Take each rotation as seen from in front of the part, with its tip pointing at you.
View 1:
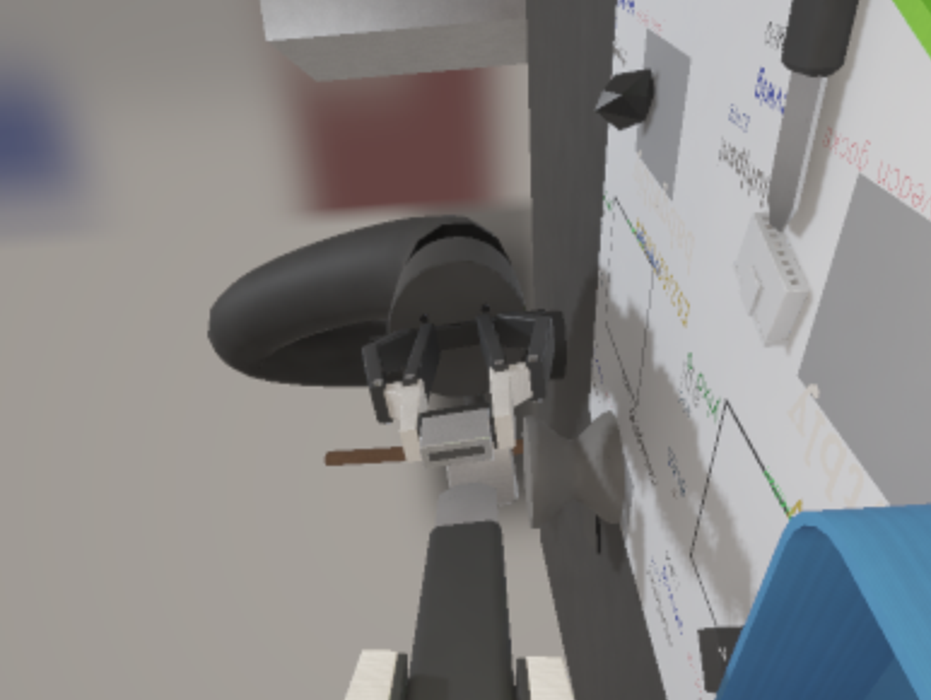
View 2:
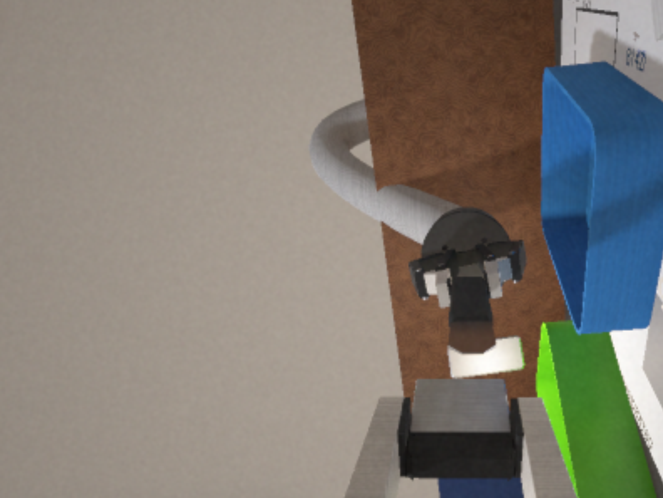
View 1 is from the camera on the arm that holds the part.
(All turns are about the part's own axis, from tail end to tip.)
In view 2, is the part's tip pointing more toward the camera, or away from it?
toward
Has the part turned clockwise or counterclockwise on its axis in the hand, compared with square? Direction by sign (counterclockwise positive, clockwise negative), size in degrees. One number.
-10
